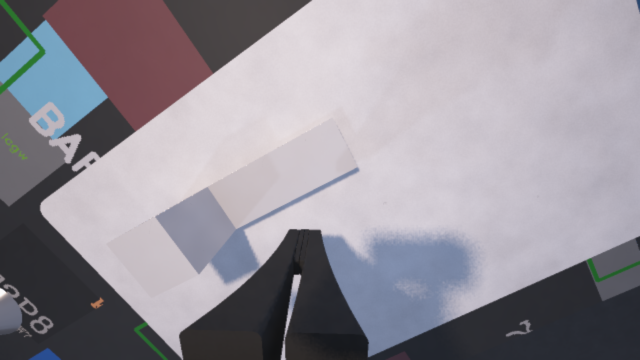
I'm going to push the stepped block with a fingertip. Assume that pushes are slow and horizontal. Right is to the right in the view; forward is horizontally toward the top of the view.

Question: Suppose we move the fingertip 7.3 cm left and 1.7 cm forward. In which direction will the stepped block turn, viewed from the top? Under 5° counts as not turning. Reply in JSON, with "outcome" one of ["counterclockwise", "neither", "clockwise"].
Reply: {"outcome": "counterclockwise"}

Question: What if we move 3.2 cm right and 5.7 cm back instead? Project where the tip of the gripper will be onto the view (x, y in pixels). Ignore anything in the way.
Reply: (361, 323)
